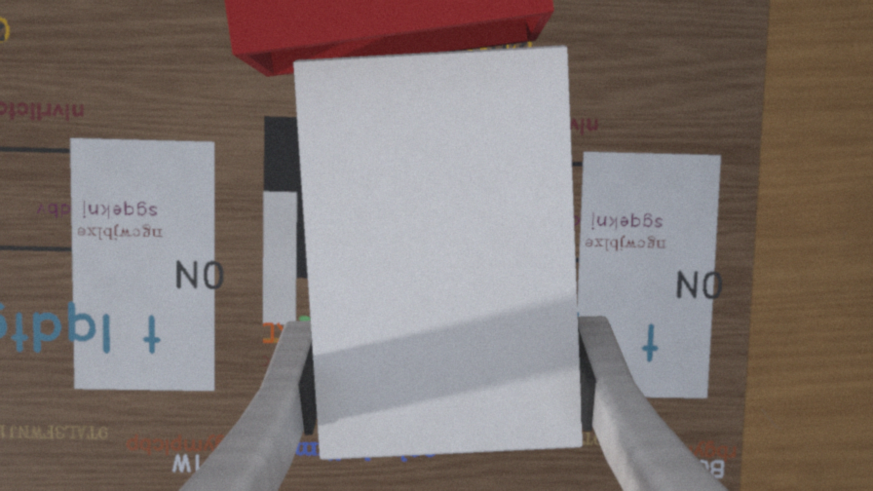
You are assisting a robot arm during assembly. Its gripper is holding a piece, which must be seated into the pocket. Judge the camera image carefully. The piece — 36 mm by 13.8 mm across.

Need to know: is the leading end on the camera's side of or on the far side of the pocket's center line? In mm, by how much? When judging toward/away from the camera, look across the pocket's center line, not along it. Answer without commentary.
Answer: 5 mm to the far side
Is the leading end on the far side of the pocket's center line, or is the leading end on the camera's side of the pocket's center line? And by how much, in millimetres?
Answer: 5 mm to the far side
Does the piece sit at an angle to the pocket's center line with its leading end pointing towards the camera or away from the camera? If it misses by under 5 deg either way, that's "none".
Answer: none
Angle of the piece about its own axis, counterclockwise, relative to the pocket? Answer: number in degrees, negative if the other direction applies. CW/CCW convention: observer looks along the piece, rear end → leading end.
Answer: 0
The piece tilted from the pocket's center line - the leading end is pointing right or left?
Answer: right
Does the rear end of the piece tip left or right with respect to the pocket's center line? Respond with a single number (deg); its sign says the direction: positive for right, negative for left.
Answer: -4
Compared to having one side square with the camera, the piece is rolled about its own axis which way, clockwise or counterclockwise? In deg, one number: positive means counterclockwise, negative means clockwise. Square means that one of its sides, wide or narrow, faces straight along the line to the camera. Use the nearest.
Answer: 0
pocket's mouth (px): (397, 47)
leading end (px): (430, 61)
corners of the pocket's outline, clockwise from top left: (246, 55), (541, 15), (527, 40), (274, 74)
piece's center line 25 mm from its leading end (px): (440, 238)
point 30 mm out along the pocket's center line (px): (426, 269)
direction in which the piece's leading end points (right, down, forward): [-0.05, -1.00, -0.07]
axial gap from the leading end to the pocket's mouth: 2 mm
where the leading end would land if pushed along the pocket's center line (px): (429, 50)
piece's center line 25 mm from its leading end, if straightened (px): (453, 237)
